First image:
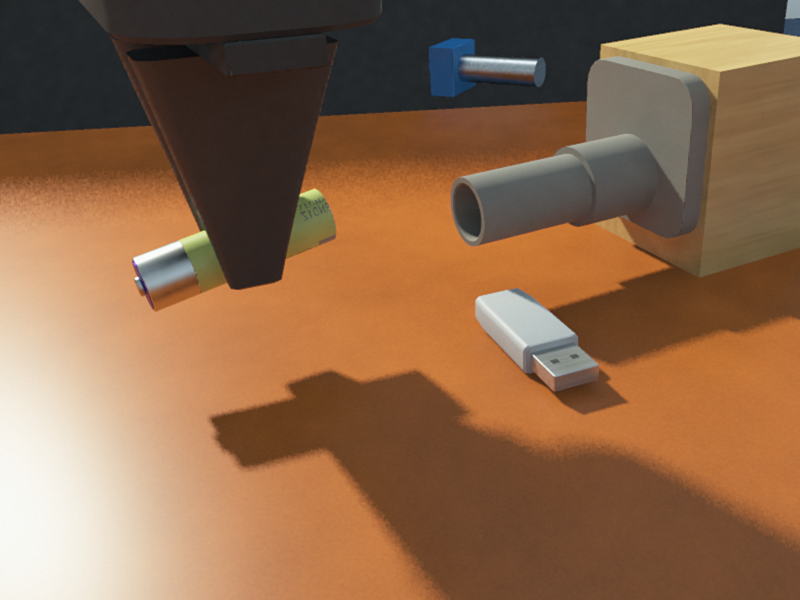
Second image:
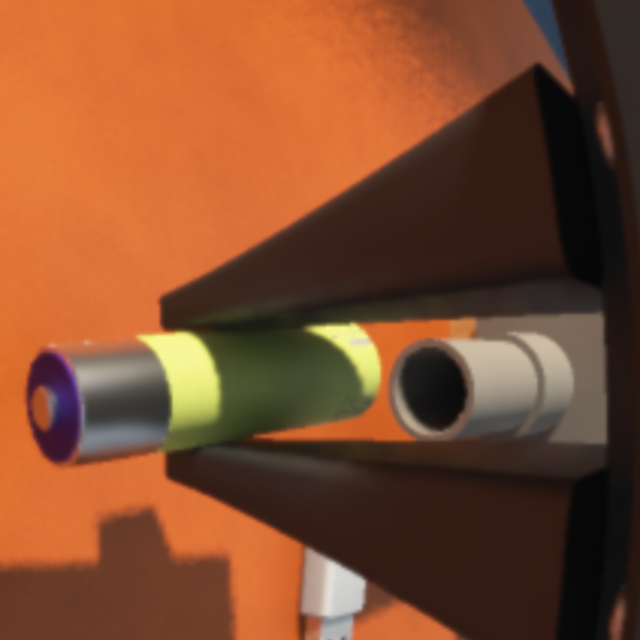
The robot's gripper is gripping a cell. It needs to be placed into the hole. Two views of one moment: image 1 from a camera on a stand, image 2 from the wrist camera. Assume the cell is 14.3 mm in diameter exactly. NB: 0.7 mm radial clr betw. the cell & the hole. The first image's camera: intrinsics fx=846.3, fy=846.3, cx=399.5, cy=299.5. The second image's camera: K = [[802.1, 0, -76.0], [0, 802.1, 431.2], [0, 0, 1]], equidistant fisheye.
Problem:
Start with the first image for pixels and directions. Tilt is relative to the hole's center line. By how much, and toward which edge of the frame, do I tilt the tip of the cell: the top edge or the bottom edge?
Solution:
8° toward the bottom edge
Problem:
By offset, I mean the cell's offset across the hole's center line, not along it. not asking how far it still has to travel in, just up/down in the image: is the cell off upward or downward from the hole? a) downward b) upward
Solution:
b
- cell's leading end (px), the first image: (325, 214)
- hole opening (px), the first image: (466, 212)
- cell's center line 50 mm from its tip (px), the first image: (142, 285)
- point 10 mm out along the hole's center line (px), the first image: (434, 219)
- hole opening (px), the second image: (429, 391)
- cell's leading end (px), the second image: (345, 370)
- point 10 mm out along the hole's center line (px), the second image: (405, 393)
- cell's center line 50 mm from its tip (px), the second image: (50, 407)
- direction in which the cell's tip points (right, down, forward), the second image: [0.94, -0.12, 0.30]
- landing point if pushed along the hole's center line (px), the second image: (459, 367)
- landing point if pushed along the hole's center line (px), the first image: (458, 184)
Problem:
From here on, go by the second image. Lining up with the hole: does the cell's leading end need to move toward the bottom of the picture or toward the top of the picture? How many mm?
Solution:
down, 4.2 mm
